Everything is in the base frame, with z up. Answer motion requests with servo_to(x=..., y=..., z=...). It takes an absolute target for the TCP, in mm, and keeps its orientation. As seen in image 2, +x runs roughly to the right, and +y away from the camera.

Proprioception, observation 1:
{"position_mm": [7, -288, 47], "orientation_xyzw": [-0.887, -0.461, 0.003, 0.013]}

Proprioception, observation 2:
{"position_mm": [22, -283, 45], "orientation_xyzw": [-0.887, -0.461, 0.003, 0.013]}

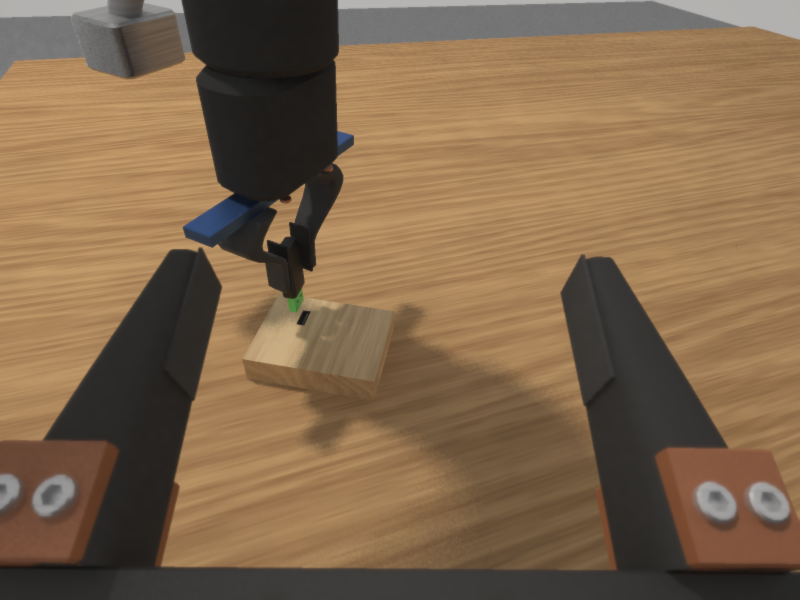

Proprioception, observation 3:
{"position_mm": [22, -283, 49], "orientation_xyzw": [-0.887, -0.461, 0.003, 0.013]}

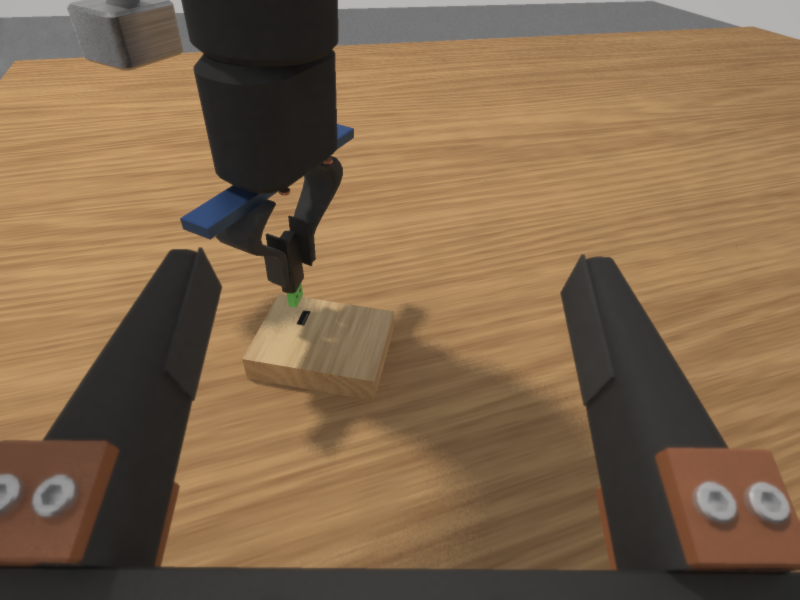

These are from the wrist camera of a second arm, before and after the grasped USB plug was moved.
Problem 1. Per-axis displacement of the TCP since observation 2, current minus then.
[0, 0, 4]

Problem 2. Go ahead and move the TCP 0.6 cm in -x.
servo_to(x=16, y=-283, z=49)
